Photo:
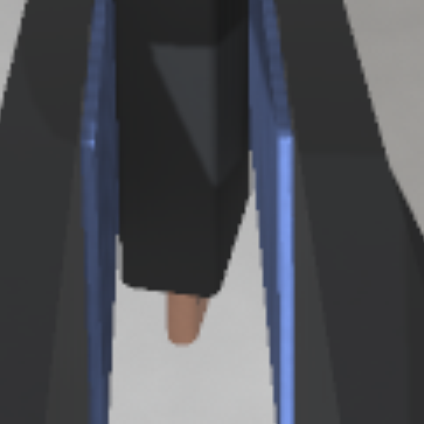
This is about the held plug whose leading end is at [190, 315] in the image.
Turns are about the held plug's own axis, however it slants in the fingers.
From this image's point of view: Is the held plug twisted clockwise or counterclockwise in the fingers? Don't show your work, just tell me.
clockwise

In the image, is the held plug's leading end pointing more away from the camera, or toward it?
away

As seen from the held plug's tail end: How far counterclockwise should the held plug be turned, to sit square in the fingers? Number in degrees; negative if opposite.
13
